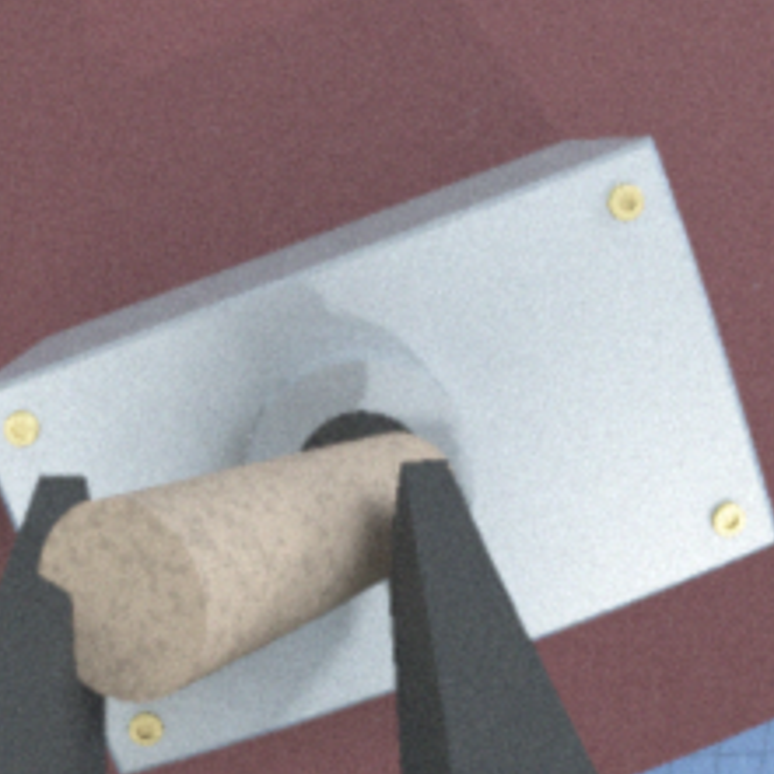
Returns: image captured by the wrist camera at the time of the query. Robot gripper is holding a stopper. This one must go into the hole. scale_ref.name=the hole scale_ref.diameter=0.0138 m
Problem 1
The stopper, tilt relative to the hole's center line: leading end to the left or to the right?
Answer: Right

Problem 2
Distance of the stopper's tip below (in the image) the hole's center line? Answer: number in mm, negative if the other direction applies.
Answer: -1.6

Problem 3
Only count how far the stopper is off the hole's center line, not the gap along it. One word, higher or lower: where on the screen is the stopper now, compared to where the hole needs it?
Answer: higher

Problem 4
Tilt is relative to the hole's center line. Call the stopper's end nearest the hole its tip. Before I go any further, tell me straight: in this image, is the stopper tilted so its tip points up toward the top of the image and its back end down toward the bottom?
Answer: No

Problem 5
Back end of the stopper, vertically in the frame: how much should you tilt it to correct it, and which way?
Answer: 2.5°, down

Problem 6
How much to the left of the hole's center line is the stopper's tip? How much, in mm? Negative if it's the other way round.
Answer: -3.1

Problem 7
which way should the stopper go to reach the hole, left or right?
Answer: left
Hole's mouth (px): (361, 475)
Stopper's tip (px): (401, 496)
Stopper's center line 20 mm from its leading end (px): (290, 539)
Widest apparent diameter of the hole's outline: 134 px
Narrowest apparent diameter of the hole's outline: 128 px
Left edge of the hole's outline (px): (294, 475)
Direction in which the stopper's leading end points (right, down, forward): [0.58, 0.00, 0.81]

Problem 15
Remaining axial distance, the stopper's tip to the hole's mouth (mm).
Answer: Hard to tell from nearly end-on: about 12 to 27 mm. A look from the side would help.
